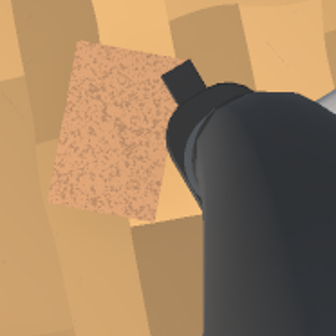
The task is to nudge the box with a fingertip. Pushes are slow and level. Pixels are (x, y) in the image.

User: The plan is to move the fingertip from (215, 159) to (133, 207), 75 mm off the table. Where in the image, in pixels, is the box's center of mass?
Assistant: (120, 134)

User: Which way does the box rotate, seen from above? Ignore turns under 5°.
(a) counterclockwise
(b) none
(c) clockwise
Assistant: c
